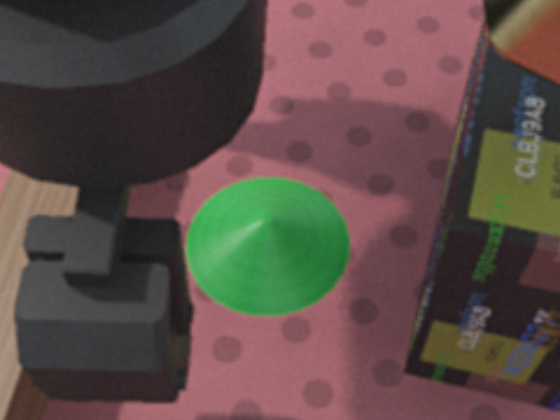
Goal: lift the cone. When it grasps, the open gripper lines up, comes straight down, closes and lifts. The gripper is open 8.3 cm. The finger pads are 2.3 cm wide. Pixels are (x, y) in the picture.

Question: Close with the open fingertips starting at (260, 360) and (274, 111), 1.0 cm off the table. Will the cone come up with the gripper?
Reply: No
